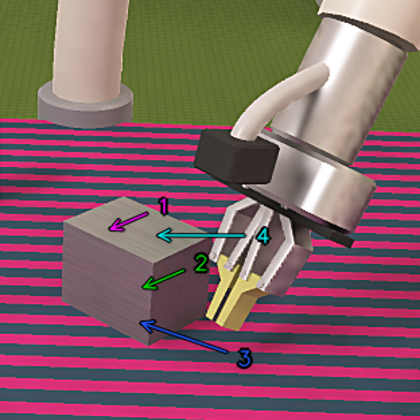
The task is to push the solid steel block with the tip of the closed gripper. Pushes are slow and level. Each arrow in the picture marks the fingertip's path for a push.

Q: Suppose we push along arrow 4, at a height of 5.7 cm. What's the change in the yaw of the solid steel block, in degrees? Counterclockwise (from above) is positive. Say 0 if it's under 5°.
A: -9
